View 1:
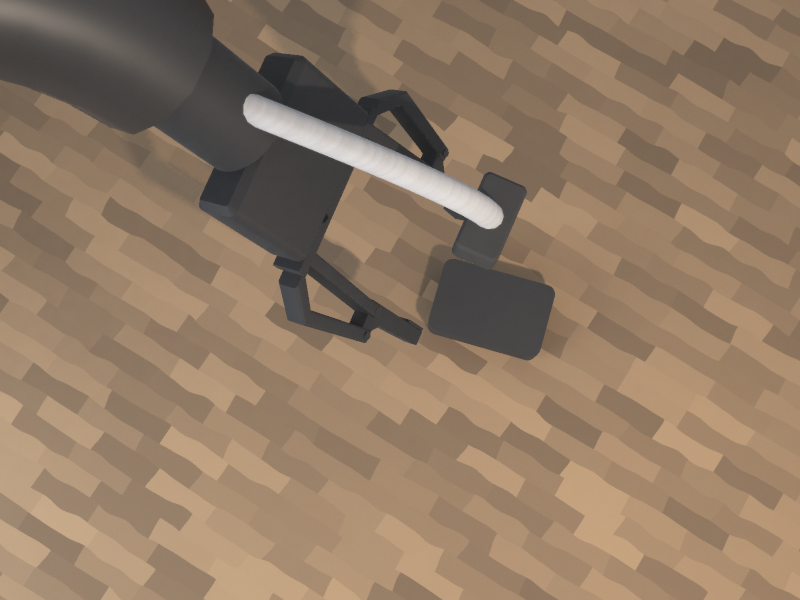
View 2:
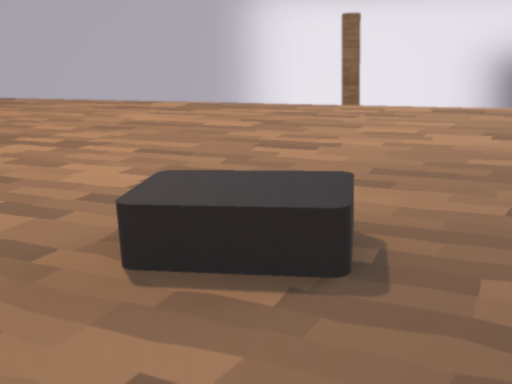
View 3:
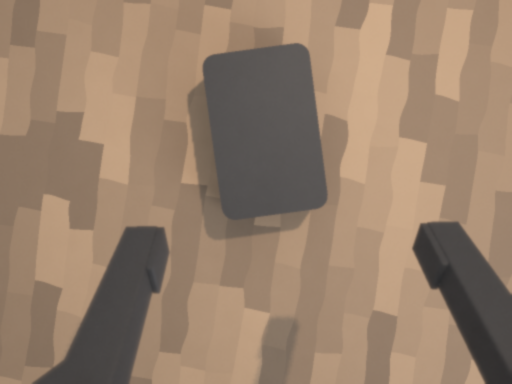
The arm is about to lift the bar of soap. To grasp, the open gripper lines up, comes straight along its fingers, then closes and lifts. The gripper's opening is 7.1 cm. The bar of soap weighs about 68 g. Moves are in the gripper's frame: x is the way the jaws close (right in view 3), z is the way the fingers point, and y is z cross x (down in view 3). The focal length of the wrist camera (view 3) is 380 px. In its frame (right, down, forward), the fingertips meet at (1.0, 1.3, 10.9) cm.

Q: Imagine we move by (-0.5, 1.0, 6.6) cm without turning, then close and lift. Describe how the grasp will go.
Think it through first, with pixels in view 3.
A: Open fingertips: (186, 151) and (347, 149)
Their height above the table: 3.0 cm
Way in: clear.
Between the pads: nothing. They close 0.6 cm short of it.
Answer: The fingers miss it, and close on air.

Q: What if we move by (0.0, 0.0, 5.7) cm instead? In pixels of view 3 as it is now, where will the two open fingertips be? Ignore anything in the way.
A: (192, 140) and (366, 137)

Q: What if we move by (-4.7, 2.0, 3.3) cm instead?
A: (67, 217) and (251, 214)
